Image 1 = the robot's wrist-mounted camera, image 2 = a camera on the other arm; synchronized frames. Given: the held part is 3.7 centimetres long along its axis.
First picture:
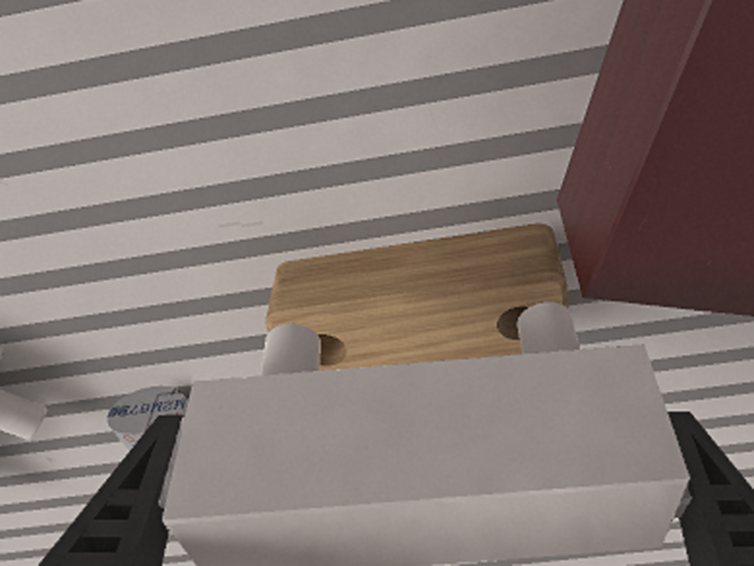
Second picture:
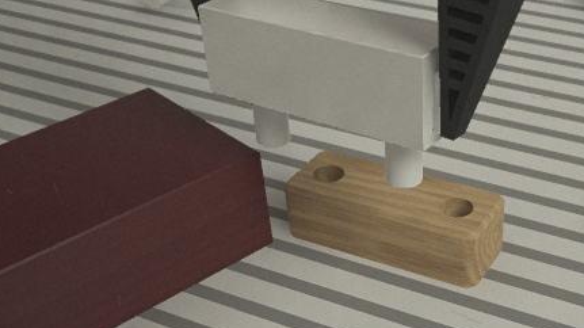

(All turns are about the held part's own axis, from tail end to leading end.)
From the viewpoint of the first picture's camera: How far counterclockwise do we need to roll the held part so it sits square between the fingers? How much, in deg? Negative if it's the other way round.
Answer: -4.0

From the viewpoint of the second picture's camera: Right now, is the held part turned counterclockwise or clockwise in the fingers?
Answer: counterclockwise

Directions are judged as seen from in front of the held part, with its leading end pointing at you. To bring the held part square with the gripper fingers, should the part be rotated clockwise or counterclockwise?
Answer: counterclockwise

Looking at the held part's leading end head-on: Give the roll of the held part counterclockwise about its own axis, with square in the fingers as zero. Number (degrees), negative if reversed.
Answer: -4.0

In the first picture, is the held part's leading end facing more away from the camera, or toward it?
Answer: away
